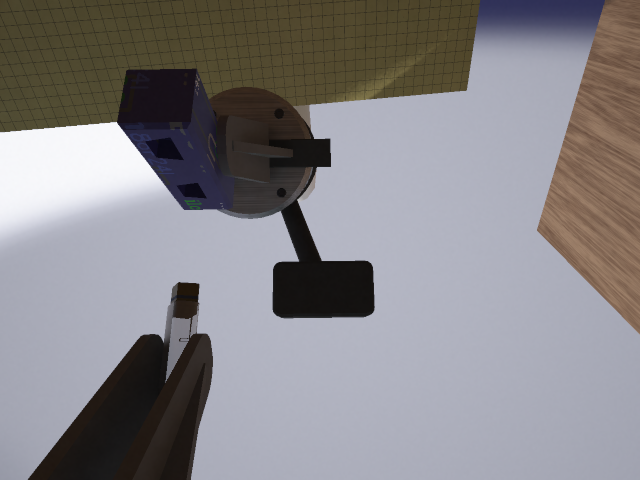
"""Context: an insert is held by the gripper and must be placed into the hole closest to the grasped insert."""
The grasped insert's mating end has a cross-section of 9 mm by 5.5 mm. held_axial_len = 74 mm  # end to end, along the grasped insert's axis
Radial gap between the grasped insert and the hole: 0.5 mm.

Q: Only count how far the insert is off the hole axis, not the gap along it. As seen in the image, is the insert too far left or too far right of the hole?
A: Too far right
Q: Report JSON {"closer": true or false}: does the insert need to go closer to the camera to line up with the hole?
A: {"closer": true}
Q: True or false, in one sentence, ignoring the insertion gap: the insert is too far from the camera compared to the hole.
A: True, it is too far from the camera.
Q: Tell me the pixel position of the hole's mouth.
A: [191, 191]
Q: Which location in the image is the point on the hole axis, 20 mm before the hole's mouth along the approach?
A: [184, 255]
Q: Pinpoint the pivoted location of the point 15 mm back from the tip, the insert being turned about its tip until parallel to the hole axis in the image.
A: [179, 340]
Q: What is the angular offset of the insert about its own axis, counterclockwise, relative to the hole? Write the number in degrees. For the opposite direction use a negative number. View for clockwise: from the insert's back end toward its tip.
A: -32
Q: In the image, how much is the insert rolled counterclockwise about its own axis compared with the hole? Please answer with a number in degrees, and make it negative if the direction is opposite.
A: -32
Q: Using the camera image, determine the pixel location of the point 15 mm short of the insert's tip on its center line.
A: [179, 340]
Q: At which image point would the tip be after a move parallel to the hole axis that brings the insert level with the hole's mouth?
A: [194, 195]
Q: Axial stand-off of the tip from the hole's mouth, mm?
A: 28 mm
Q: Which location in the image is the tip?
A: [185, 285]
